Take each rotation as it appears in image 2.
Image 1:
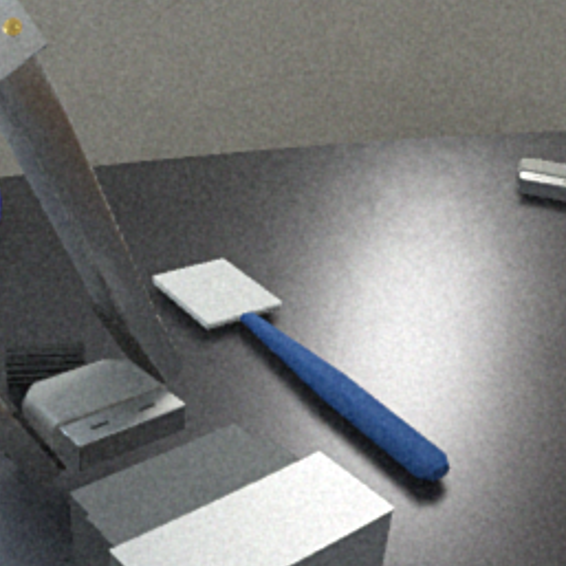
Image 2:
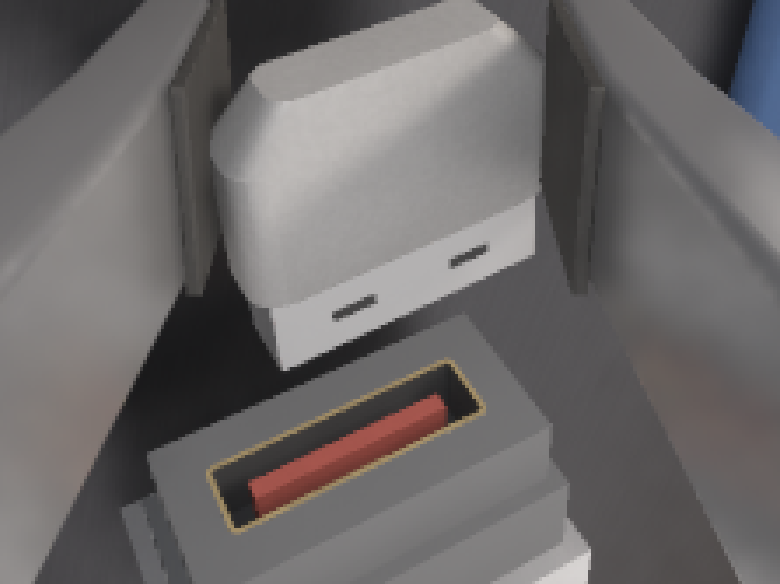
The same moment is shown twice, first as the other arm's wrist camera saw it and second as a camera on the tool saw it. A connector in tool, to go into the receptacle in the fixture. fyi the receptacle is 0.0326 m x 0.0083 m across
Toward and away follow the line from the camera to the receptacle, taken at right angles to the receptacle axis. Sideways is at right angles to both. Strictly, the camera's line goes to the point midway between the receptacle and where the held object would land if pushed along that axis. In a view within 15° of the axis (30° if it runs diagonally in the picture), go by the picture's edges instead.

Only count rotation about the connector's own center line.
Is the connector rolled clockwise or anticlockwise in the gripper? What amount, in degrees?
29 deg anticlockwise
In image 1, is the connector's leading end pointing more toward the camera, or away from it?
toward
